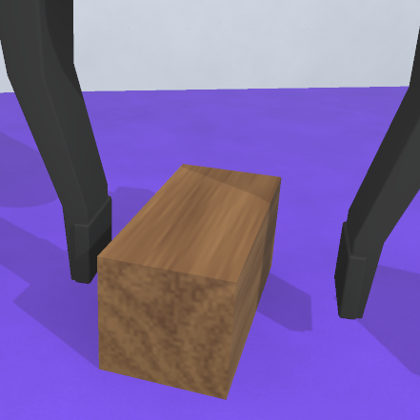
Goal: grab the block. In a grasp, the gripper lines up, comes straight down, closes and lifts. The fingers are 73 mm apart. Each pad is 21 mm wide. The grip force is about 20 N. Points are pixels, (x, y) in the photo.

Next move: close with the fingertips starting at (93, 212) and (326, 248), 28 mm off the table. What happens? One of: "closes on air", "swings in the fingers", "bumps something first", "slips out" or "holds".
holds
